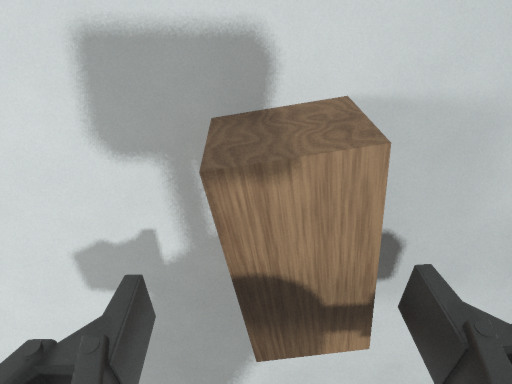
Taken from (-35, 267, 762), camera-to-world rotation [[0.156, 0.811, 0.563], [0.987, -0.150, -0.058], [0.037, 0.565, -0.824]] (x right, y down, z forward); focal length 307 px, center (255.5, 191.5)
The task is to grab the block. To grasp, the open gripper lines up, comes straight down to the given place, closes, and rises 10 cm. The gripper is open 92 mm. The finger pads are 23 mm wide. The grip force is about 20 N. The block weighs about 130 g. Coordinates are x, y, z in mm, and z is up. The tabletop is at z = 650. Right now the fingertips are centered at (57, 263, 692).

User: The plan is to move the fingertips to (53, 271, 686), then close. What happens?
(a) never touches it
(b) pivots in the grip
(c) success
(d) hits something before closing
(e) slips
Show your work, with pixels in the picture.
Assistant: Open fingertips: (171, 273) and (422, 264)
Their height above the table: 36 mm
Way in: clear.
The fingers overlap it by 4 mm from their tips.
Width at the pads: 54 mm
Once gripped, the pads press on it about 5° from head-on.
Weight: about 130 g
Center of mass: (297, 243), 3 mm horizontally from the middle of where it's gripped
The pads can hold that.
Answer: c

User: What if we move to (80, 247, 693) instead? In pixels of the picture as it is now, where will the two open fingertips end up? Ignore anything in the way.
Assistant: (129, 339) and (359, 329)

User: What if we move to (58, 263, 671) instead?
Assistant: (162, 253) and (383, 245)
